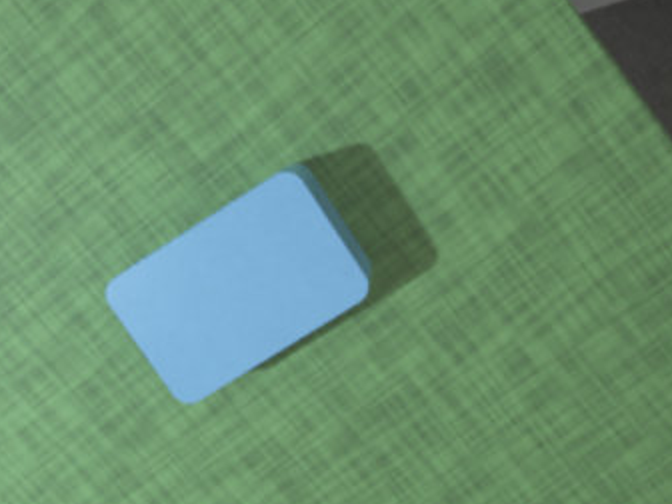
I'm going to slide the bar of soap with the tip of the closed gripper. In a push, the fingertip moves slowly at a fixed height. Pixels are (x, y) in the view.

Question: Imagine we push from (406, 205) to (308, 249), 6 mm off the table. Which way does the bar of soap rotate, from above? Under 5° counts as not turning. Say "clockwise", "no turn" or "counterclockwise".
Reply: no turn
